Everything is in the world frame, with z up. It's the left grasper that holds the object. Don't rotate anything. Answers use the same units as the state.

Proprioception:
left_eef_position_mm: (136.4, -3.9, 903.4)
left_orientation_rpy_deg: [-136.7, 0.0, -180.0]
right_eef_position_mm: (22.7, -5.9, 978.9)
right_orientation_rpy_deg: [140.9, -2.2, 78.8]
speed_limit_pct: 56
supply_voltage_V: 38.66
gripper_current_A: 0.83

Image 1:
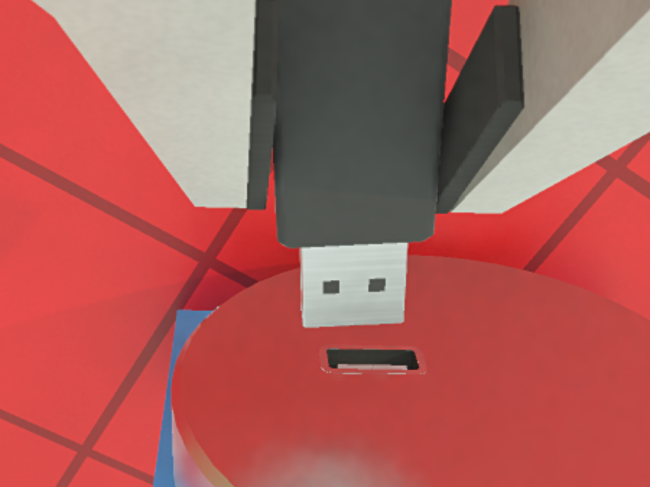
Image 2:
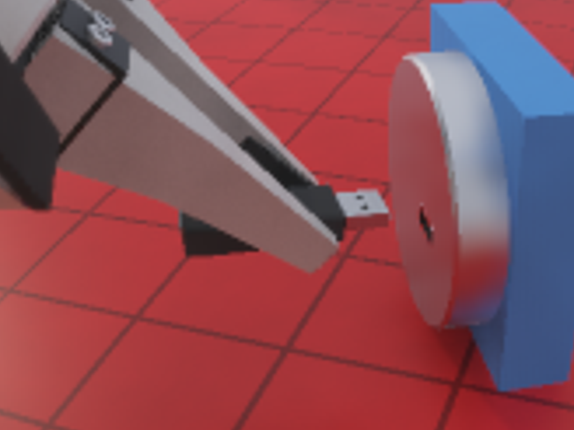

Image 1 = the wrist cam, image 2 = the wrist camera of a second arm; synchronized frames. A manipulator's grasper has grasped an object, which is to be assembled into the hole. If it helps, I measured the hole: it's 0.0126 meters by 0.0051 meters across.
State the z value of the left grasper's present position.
903.4 mm
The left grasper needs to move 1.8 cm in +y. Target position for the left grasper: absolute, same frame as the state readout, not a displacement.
(136.4, 14.1, 903.4)
